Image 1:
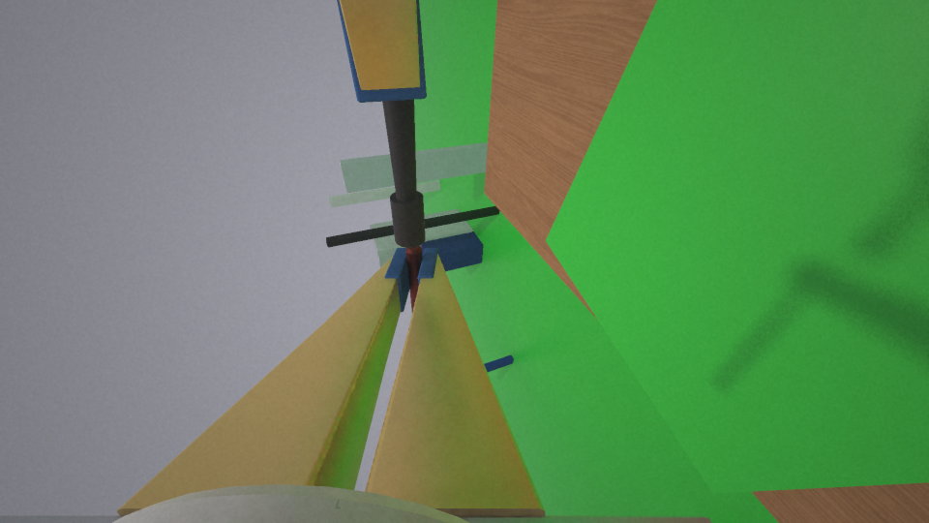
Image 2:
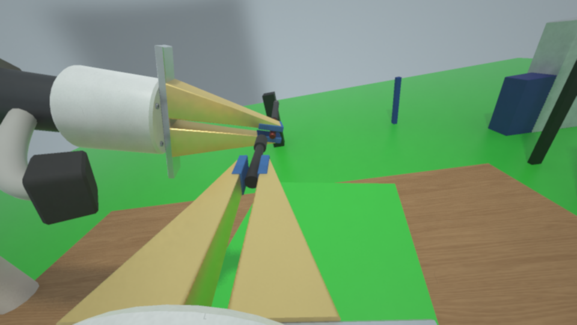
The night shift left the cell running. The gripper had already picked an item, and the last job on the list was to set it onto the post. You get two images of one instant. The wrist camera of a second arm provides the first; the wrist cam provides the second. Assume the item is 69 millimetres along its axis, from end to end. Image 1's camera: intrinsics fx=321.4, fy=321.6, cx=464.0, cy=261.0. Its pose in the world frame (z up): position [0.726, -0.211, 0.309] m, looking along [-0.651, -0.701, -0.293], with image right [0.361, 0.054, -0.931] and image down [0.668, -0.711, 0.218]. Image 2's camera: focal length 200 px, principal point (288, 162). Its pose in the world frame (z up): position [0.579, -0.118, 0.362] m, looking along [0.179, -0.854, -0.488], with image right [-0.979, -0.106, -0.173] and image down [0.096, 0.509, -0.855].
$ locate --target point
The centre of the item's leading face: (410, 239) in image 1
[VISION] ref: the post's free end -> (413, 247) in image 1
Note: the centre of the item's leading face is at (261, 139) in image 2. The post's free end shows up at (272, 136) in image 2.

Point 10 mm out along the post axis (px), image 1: (412, 226)
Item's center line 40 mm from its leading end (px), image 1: (400, 126)
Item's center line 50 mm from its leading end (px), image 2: (255, 167)
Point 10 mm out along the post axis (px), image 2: (271, 140)
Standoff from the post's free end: 10.3 mm
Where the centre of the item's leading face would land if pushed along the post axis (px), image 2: (262, 135)
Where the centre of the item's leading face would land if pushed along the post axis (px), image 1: (412, 261)

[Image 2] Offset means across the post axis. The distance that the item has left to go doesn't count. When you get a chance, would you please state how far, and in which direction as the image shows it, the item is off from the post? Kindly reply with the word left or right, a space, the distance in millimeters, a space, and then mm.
left 9.8 mm

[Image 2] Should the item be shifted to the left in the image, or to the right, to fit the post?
It should be shifted to the right.

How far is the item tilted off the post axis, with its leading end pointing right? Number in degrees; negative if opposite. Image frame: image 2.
0

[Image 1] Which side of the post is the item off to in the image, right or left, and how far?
Left, 1.1 mm
